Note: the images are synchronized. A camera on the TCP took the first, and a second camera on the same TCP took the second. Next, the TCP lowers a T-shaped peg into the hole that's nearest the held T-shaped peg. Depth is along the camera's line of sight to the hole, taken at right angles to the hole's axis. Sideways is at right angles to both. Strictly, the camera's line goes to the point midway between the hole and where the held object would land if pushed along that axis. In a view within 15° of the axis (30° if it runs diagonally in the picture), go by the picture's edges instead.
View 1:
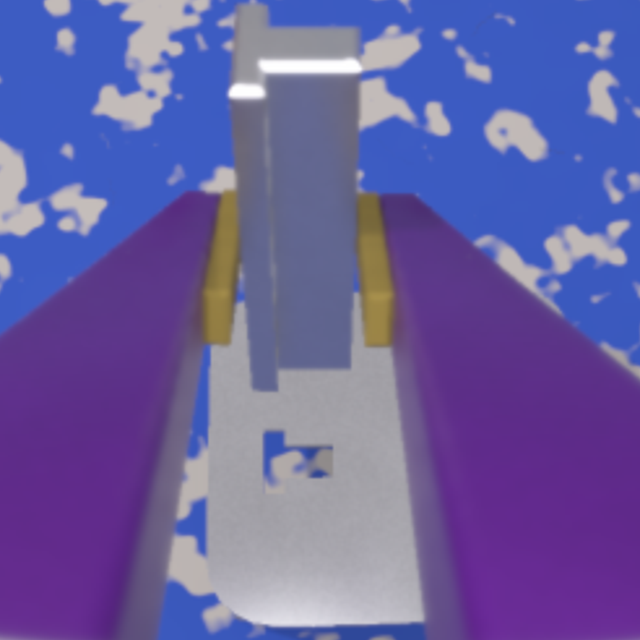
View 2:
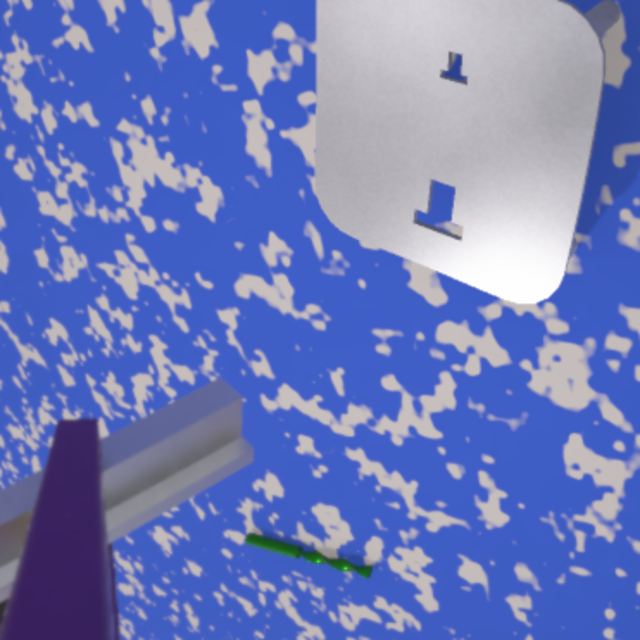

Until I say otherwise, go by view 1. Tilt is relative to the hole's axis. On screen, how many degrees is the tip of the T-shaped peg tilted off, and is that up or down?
13°, down

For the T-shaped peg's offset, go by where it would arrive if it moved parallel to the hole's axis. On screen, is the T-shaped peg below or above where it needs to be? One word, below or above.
below
